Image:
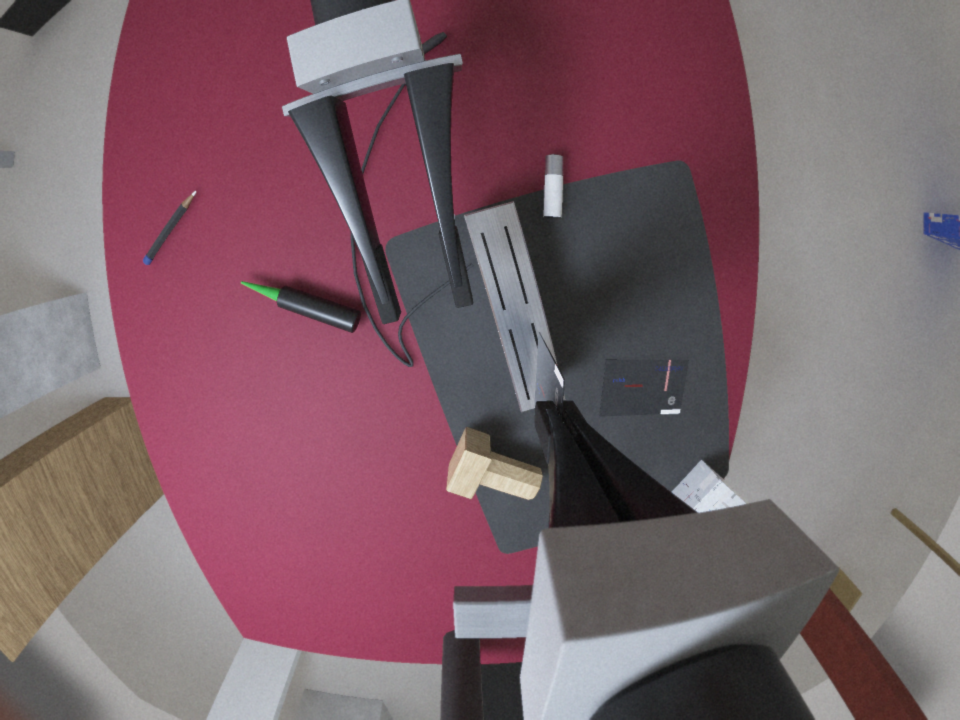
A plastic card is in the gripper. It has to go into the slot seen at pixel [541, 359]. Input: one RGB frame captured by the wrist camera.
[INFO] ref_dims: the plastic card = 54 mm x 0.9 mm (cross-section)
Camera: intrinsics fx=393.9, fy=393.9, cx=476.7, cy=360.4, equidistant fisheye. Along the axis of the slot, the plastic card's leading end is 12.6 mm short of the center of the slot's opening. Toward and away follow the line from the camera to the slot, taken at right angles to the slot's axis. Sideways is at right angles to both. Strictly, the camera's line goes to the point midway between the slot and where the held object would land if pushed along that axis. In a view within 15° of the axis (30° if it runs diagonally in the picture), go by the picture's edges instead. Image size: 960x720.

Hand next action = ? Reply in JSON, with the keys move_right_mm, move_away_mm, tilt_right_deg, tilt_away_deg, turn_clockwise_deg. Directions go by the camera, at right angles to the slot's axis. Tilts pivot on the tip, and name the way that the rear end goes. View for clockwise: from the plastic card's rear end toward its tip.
{"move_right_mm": 6.2, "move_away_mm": -0.6, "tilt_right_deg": 2, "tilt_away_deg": -2, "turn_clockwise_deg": -16}
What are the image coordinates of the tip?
x=537, y=369
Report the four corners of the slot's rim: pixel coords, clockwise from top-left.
x=530, y=323, x=533, y=322, x=551, y=393, x=548, y=393
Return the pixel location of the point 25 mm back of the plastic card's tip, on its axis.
x=542, y=383
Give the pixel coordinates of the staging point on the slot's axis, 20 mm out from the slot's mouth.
x=546, y=367
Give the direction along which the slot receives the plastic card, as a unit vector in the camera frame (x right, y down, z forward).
[-0.01, -0.29, 0.96]
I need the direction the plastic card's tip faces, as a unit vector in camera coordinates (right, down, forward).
[0.01, -0.33, 0.94]
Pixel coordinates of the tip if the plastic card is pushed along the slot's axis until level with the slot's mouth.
x=534, y=364
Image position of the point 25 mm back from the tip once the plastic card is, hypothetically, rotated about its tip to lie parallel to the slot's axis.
x=543, y=381
